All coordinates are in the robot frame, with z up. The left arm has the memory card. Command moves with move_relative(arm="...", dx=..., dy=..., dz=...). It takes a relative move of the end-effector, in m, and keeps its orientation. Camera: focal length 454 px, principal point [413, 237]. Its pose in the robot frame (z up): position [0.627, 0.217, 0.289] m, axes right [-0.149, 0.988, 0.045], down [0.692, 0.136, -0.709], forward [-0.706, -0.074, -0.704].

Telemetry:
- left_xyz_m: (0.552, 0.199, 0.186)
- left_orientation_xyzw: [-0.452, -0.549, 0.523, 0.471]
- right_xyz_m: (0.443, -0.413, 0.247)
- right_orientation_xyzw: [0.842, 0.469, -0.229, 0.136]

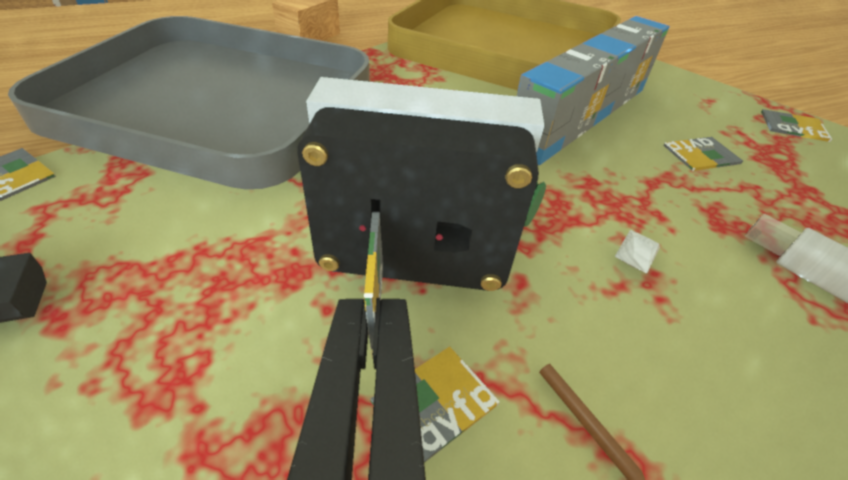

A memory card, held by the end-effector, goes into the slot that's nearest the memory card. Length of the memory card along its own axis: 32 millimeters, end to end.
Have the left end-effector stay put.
move_relative(arm="left", dx=0.000, dy=0.000, dz=0.000)
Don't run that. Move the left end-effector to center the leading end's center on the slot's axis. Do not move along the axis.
move_relative(arm="left", dx=0.000, dy=-0.001, dz=0.003)
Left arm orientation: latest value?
[-0.452, -0.549, 0.523, 0.471]
